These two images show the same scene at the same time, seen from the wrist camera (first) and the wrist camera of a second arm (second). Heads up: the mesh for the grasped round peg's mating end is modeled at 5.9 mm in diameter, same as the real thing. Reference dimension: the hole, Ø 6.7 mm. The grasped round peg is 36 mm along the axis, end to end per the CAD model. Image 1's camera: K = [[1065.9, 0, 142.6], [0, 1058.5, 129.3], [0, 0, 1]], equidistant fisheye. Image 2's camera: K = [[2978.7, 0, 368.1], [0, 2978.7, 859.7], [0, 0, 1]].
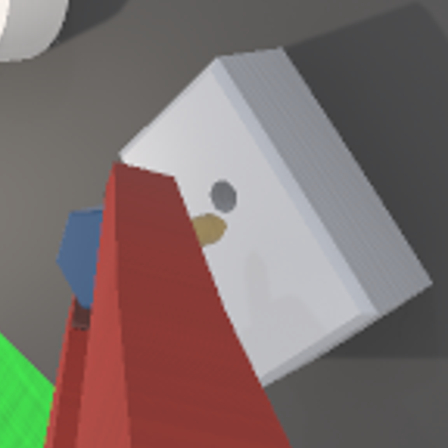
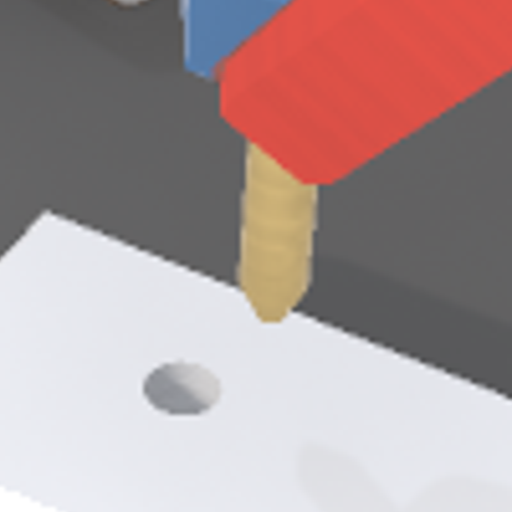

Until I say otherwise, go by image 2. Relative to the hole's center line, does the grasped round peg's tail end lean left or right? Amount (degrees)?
Right, 1 degree
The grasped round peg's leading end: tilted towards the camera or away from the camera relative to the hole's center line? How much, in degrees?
Towards, 3 degrees
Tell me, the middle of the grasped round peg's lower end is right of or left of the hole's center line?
Right
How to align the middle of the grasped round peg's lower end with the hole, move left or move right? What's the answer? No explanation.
Left
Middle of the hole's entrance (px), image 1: (223, 196)
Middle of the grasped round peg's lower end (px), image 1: (221, 225)
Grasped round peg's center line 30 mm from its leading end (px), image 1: (118, 255)
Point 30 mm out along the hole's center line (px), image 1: (120, 227)
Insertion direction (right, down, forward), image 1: [0.67, -0.14, 0.73]
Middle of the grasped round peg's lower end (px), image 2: (270, 314)
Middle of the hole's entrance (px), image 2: (182, 388)
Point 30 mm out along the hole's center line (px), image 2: (190, 103)
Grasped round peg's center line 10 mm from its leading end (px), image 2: (278, 216)
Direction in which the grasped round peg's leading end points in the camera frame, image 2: [-0.09, 0.66, 0.74]
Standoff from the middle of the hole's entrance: 9 mm
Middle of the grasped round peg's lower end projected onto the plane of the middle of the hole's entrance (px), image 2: (266, 394)
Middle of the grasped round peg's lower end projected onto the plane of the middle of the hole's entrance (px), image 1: (249, 215)
